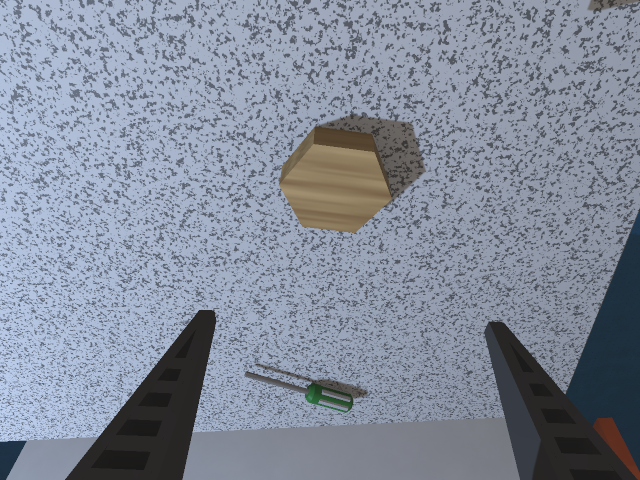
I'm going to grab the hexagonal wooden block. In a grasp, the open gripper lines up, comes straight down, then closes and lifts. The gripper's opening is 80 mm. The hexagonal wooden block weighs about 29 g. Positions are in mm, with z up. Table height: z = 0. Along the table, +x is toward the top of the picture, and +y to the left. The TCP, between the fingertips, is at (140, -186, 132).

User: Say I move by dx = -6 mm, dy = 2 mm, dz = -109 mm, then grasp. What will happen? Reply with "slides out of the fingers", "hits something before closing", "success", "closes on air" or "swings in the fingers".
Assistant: closes on air

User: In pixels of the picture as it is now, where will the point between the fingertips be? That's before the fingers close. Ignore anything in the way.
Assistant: (340, 154)
